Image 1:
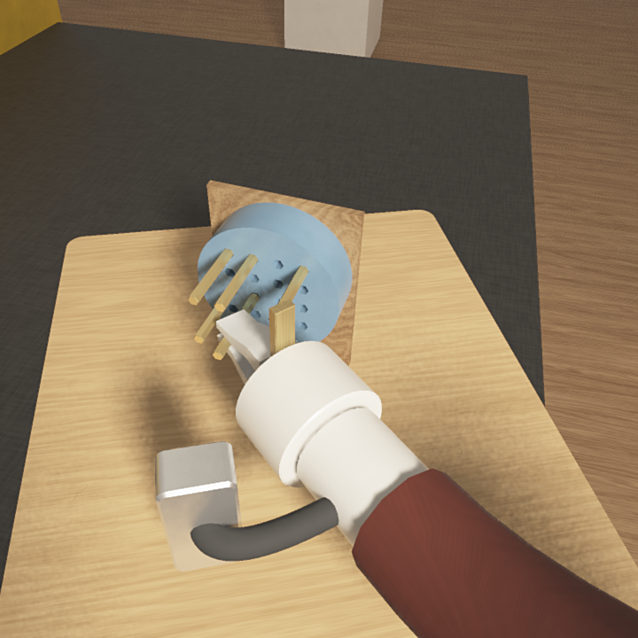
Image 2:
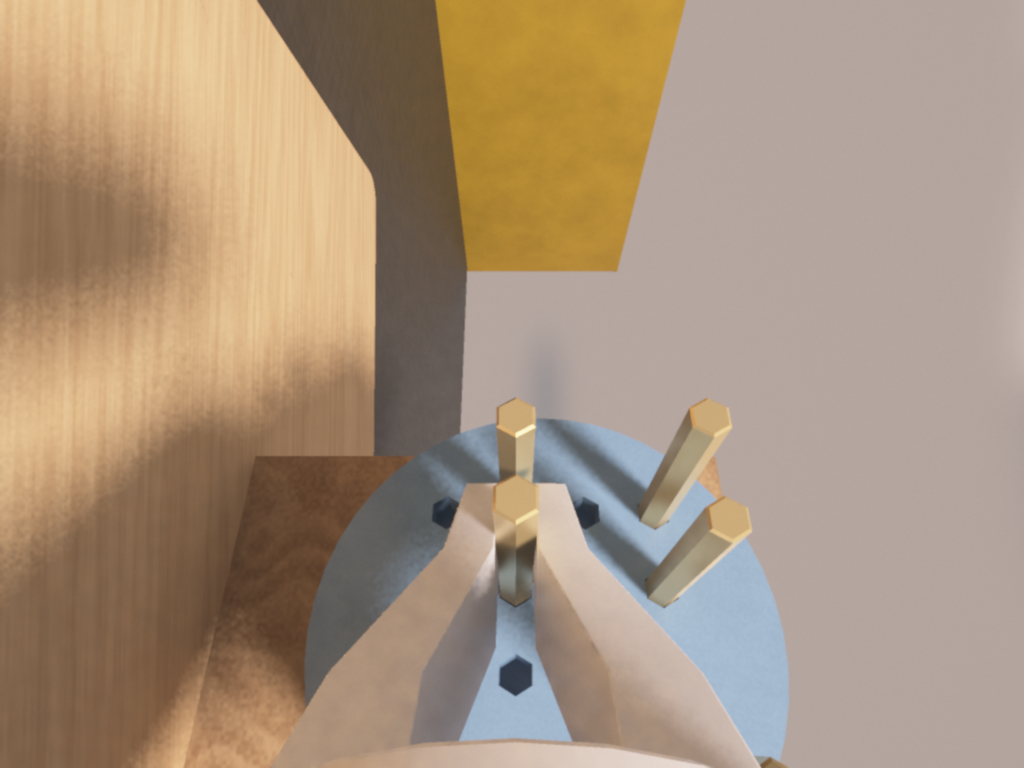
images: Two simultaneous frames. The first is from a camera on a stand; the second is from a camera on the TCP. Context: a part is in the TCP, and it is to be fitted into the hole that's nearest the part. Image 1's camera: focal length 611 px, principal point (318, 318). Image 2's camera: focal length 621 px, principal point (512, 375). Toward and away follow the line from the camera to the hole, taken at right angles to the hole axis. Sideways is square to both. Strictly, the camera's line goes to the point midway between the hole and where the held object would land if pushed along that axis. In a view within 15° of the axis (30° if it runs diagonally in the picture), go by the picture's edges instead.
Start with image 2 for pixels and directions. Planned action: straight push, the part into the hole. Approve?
Yes. It's lined up and straight, so slide it straight in.
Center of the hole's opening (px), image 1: (254, 296)
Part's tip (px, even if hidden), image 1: (254, 296)
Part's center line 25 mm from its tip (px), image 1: (238, 322)
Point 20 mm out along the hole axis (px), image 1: (242, 317)
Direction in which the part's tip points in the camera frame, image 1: [0.31, -0.64, 0.70]
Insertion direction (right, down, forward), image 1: [0.31, -0.64, 0.70]
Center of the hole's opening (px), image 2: (515, 588)
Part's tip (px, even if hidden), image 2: (515, 588)
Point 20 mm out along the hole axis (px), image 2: (515, 564)
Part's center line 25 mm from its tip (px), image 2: (515, 557)
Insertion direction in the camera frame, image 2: [0.00, 0.51, 0.86]
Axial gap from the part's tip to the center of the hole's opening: 0.1 mm
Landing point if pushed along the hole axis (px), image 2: (515, 588)
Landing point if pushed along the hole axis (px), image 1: (254, 296)
